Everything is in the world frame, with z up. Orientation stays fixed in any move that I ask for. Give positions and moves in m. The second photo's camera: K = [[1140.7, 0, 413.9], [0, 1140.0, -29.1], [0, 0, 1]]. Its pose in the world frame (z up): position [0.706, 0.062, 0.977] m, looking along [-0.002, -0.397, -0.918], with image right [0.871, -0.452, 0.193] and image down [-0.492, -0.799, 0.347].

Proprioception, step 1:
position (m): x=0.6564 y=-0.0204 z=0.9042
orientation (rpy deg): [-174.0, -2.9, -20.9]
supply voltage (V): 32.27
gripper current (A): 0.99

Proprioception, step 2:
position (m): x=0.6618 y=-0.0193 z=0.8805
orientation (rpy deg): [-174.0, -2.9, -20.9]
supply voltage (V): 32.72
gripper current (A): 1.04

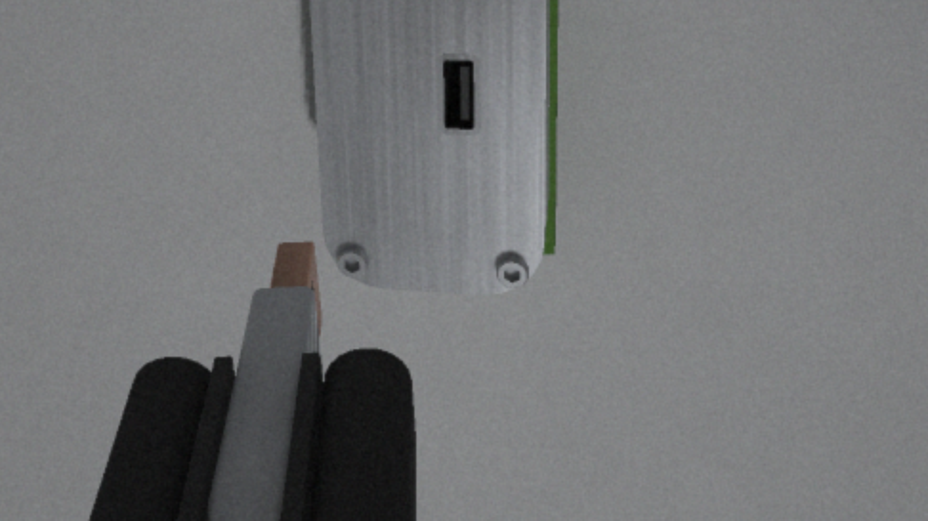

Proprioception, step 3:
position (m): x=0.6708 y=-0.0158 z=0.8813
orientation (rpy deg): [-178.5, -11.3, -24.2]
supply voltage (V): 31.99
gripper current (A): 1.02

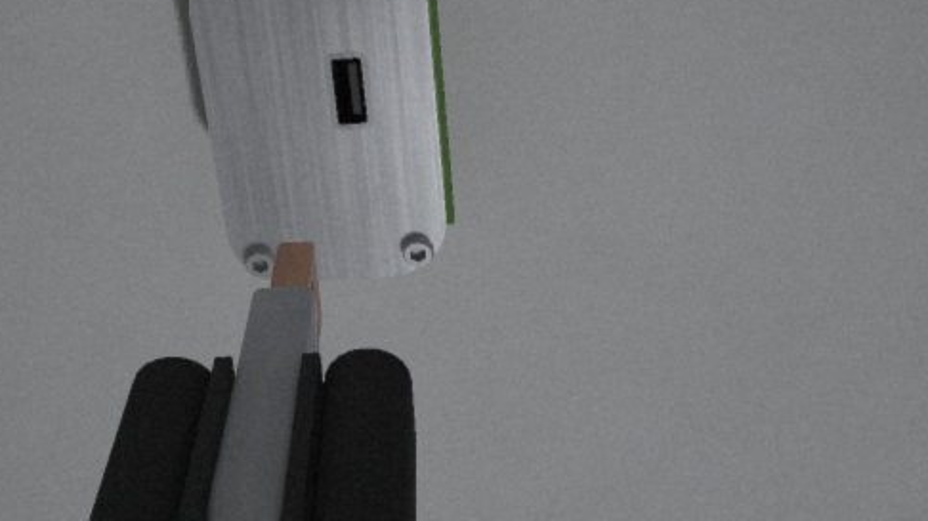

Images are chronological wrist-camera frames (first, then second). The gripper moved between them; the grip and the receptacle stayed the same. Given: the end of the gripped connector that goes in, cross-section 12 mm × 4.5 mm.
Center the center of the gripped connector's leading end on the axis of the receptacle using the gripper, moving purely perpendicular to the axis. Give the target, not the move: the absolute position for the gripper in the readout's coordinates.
x=0.6723 y=-0.0192 z=0.8818
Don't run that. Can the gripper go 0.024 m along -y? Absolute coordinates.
x=0.6708 y=-0.0398 z=0.8813
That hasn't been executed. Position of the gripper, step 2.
x=0.6618 y=-0.0193 z=0.8805
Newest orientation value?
[-178.5, -11.3, -24.2]
